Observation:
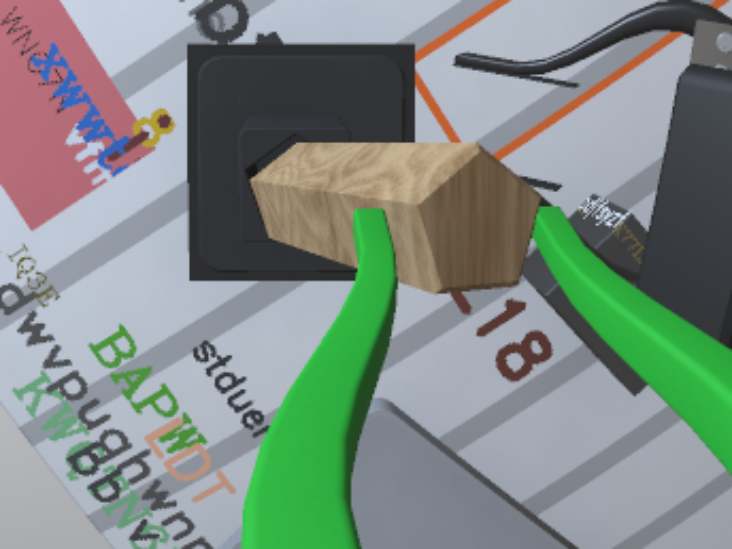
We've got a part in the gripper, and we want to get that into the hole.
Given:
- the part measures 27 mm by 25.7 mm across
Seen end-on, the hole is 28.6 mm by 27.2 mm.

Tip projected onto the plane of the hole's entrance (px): (295, 185)
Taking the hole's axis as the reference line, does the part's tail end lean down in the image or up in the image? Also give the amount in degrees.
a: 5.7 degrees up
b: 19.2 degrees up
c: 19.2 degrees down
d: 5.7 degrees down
a
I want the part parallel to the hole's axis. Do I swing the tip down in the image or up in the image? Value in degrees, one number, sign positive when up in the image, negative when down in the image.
5.7
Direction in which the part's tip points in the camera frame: [-0.29, 0.03, 0.96]
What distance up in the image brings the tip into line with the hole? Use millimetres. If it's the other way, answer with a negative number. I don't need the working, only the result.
-0.1
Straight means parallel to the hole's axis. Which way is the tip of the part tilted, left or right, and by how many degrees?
Left, 17.1 degrees
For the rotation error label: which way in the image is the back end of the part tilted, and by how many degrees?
Right, 17.1°
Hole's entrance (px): (295, 186)
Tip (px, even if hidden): (296, 194)
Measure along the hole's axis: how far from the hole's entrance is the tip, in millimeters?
Can't tell exactly when looking along the axis: roughly 0 to 20 mm. A look from the side would settle it.
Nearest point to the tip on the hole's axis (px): (296, 194)
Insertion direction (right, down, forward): [0.00, -0.07, 1.00]
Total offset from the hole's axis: 0.1 mm
